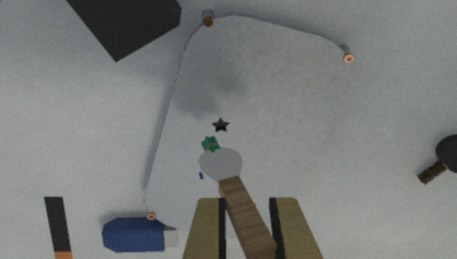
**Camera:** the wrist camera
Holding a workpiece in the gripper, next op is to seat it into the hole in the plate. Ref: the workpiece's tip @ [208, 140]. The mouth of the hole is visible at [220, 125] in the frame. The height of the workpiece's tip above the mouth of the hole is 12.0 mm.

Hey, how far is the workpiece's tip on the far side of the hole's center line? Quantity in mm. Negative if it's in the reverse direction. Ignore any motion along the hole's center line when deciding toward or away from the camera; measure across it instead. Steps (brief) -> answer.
Tip at [208, 140], hole at [220, 125]
Gap along the axis ≈ 12.0 mm
Pushed straight in, it lands at [207, 123]
Its miss has a component of 2.7 px towards the camera
Scale that way ≈ 2.0 px/mm
Offset = 2.7 / 2.0 = 1.4 mm
=> -1.4

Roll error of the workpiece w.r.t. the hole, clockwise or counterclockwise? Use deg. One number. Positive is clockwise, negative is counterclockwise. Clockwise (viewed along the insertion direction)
-19

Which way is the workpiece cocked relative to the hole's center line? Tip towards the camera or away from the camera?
towards

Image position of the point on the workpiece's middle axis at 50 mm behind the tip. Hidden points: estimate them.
[255, 240]

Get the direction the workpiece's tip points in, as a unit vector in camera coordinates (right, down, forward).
[-0.31, -0.46, 0.83]

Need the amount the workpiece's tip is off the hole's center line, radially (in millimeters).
5.5 mm
